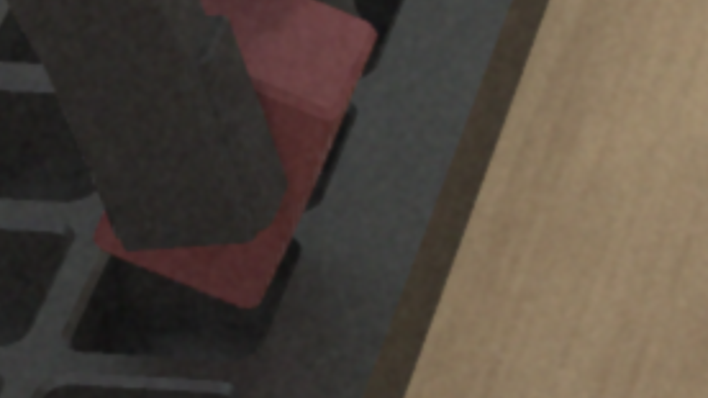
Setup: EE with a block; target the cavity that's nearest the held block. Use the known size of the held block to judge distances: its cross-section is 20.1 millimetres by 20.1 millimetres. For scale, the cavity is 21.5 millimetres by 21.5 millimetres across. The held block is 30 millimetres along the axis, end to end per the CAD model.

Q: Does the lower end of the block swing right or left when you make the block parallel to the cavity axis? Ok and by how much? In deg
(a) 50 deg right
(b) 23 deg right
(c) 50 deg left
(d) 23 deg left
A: b
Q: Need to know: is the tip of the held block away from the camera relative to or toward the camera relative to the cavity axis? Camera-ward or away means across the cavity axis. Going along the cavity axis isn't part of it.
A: away
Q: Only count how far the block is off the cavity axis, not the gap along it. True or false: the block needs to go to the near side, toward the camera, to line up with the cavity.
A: True
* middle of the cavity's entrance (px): (182, 292)
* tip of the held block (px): (195, 235)
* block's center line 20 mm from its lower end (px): (248, 103)
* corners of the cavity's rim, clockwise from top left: (117, 229), (298, 239), (250, 357), (63, 346)
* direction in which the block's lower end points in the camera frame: [-0.41, 0.79, 0.46]
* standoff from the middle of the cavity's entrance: 6 mm
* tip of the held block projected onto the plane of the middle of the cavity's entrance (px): (200, 274)
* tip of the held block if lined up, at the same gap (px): (177, 252)
